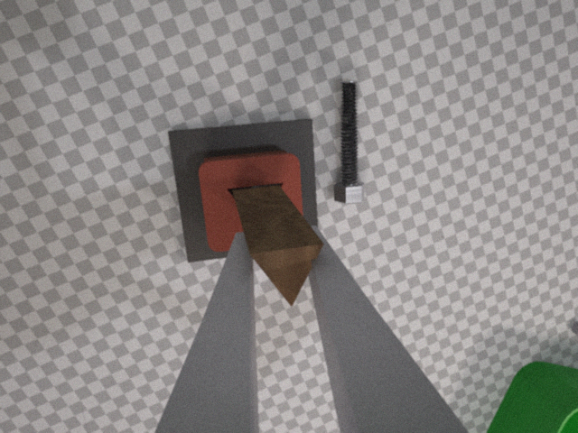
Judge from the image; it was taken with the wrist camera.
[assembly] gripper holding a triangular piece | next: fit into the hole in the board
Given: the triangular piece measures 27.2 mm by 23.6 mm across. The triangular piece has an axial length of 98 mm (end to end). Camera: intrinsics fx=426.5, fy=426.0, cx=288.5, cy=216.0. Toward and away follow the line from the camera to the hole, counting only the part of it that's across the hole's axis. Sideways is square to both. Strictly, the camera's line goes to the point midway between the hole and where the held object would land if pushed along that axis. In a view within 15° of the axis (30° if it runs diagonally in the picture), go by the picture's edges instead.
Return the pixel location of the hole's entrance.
x=256, y=201
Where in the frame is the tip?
x=257, y=201
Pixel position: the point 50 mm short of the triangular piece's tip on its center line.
x=269, y=227
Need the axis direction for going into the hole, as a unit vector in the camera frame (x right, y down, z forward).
[-0.18, -0.28, 0.94]
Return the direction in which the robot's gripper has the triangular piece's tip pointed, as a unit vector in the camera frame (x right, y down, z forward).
[-0.19, -0.29, 0.94]
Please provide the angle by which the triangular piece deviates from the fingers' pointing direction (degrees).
12°
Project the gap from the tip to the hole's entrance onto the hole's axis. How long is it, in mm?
4.6 mm
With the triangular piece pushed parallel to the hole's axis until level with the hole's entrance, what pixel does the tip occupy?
x=256, y=199
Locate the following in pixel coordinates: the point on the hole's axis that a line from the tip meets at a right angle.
x=257, y=203
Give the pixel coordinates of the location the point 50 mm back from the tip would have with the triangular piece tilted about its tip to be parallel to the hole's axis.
x=269, y=226
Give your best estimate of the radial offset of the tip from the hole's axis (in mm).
1.6 mm
